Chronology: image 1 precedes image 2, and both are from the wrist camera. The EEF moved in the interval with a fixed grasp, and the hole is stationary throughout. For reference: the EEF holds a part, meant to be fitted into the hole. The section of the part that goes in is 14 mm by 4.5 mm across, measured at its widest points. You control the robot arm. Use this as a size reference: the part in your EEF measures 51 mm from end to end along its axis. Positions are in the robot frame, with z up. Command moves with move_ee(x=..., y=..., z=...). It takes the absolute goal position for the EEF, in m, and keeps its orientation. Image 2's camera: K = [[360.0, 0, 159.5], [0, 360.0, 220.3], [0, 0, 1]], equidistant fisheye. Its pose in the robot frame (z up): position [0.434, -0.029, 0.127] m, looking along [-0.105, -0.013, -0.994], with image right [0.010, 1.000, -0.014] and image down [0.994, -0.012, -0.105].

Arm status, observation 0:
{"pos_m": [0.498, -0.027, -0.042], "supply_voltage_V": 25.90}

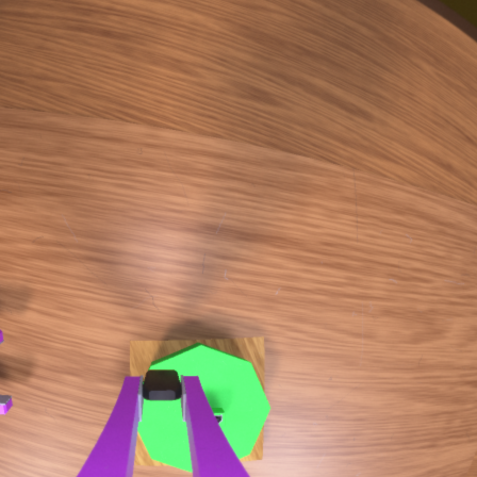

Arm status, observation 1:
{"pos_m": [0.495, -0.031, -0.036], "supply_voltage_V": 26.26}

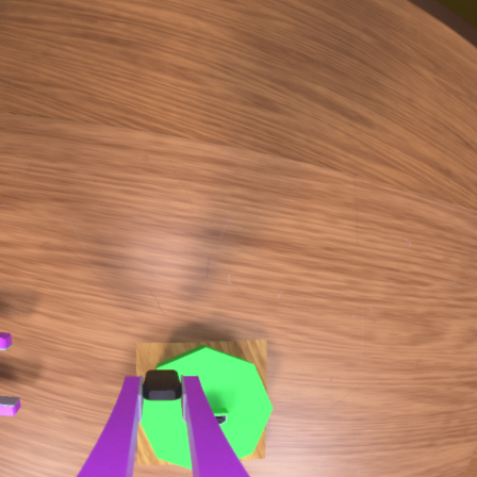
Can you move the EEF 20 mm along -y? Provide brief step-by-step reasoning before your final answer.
Now at [0.495, -0.031, -0.036]
Move by [0.000, -0.020, 0.000]
x: 0.495 + 0.000 = 0.495
y: -0.031 - 0.020 = -0.051
z: -0.036 + 0.000 = -0.036
=> move_ee(x=0.495, y=-0.051, z=-0.036)
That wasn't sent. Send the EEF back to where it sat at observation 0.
move_ee(x=0.498, y=-0.027, z=-0.042)
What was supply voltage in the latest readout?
26.26 V
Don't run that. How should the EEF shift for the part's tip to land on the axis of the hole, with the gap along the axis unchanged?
move_ee(x=0.526, y=-0.001, z=-0.031)
